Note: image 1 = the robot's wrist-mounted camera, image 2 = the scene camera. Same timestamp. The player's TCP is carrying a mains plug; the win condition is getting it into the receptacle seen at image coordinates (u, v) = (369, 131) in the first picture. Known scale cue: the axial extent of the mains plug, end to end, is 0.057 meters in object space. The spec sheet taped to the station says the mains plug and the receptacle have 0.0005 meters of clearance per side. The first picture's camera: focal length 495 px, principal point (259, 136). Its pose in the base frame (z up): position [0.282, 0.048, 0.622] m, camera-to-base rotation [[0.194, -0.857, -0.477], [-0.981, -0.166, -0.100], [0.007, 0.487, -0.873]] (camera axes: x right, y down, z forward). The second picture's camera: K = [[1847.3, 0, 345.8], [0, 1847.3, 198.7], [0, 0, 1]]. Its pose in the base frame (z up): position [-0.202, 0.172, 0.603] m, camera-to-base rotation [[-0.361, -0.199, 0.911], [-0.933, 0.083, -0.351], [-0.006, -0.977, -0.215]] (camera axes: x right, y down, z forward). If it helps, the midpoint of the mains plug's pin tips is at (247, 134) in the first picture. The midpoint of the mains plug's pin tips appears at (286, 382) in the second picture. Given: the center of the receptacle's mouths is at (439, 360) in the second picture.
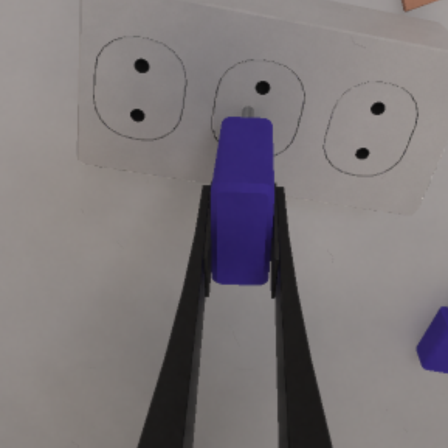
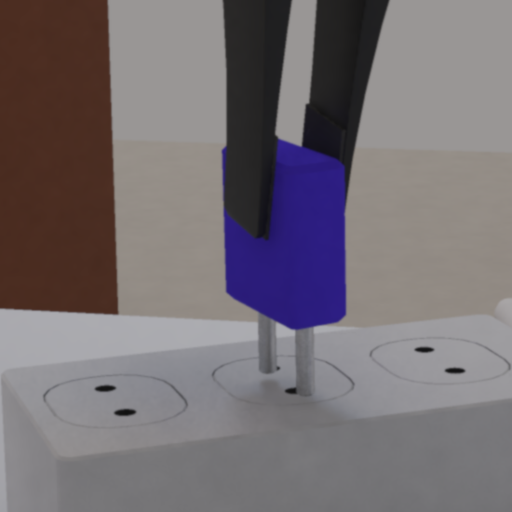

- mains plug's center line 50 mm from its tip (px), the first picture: (242, 225)
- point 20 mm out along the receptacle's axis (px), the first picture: (382, 160)
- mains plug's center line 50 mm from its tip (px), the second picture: (282, 178)
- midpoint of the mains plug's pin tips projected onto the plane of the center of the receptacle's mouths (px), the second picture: (286, 390)
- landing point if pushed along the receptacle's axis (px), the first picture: (247, 131)
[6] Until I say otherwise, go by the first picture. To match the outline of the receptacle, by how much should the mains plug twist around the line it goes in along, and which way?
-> Clockwise, 9°.
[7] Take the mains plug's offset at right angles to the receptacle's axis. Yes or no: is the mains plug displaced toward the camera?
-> Yes
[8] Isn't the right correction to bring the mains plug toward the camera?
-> No
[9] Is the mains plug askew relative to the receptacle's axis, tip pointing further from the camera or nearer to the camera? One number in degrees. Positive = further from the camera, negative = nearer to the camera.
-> 0
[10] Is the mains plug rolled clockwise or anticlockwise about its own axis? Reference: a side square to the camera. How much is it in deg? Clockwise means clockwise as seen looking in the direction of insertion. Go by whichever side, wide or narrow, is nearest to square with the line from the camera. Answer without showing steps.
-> anticlockwise, 1°
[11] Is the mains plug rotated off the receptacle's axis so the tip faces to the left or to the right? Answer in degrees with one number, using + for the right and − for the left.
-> 1
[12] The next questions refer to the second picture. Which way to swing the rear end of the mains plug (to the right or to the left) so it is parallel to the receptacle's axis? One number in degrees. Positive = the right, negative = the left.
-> 0
